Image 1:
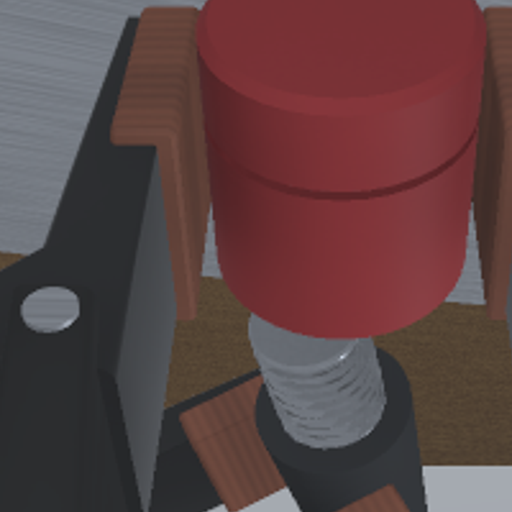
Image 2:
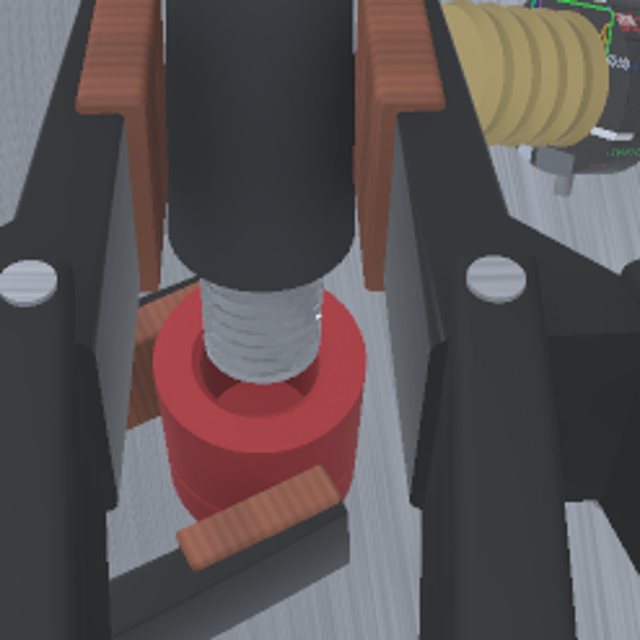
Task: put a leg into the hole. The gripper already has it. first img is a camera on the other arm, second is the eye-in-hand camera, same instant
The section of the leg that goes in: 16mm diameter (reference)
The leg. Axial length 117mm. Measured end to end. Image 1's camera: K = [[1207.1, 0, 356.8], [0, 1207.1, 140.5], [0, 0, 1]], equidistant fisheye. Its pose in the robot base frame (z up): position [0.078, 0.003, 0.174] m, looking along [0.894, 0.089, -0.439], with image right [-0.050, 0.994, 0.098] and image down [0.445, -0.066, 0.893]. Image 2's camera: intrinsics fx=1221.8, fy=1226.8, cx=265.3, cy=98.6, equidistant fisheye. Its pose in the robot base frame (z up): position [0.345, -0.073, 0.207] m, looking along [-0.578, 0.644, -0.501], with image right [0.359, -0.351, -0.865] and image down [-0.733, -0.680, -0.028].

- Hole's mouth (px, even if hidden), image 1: (341, 244)
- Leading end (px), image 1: (305, 320)
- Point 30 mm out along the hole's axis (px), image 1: (341, 391)
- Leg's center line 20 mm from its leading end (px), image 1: (331, 400)
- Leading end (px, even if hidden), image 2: (262, 342)
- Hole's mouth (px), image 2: (259, 357)
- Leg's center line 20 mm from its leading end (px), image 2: (261, 231)
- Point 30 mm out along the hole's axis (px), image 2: (256, 232)
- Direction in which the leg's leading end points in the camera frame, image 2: [0.00, 0.81, 0.59]
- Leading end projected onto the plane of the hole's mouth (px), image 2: (263, 387)
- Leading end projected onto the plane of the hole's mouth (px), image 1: (302, 254)
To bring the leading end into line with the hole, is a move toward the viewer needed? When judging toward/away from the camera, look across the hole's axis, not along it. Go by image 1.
No
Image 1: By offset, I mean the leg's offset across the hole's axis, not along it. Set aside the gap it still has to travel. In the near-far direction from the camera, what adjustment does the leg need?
Move it farther from the camera.
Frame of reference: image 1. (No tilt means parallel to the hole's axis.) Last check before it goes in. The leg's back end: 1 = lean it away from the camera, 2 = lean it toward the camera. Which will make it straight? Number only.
2
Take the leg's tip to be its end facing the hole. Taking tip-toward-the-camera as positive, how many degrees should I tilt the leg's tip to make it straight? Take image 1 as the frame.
-4.8 degrees
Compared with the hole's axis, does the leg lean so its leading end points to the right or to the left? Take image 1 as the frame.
Left
